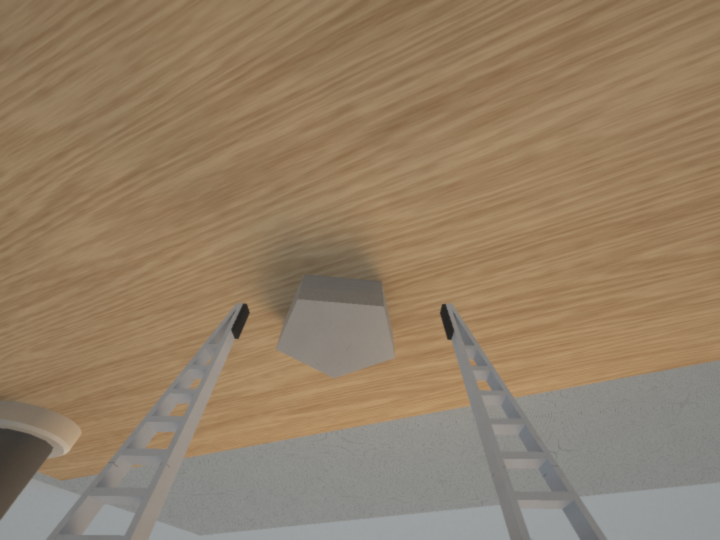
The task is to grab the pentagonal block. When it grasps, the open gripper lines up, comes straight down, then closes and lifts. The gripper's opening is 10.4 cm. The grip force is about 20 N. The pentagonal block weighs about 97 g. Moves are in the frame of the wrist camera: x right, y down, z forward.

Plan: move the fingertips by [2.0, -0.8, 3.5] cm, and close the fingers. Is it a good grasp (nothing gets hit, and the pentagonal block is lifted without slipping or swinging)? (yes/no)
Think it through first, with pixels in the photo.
Open fingertips: [299, 289] and [456, 289]
Their height above the table: 0.4 cm
Way in: a finger hits the pentagonal block at [293, 314].
Answer: no
